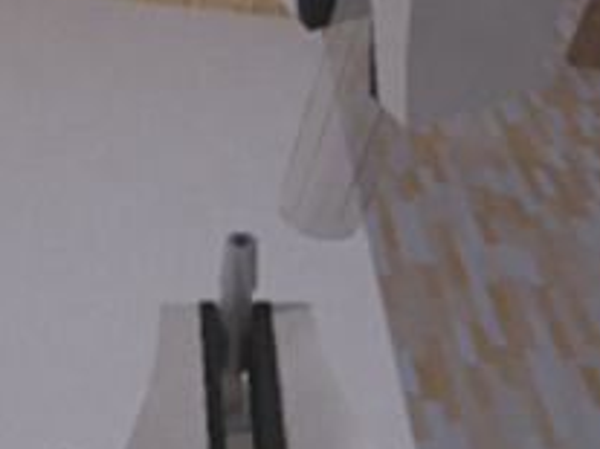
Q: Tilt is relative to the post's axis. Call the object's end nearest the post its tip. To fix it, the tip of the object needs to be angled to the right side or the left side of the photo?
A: It needs to be angled to the right side.
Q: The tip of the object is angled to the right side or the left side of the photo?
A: It is angled to the left side.
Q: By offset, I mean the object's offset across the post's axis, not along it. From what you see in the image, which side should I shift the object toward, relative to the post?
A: The left
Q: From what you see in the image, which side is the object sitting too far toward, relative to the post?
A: The right
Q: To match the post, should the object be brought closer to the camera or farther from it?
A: Closer
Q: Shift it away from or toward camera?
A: Toward
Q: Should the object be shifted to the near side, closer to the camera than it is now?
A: Yes
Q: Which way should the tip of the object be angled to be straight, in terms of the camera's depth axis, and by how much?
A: Toward the camera, 9°
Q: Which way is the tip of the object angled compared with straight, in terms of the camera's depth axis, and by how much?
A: Away from the camera, 9°
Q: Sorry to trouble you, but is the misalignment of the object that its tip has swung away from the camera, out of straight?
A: Yes
